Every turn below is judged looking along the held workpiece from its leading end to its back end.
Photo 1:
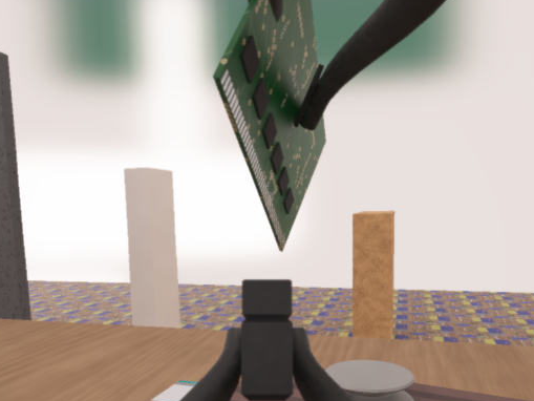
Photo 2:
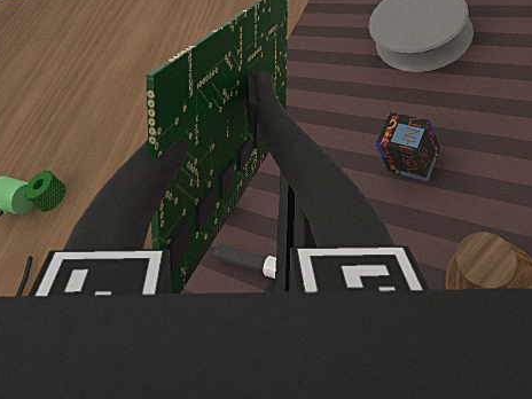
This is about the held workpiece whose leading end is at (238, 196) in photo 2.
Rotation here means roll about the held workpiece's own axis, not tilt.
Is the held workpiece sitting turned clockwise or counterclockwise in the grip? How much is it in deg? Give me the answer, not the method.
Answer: counterclockwise, 21°
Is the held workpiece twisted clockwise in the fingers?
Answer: no
